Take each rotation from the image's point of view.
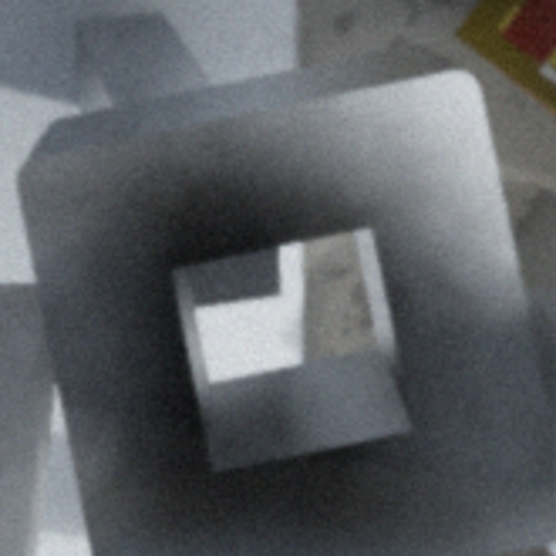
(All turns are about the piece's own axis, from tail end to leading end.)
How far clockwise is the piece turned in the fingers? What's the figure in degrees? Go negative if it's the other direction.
-12
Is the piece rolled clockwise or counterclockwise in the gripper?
Counterclockwise
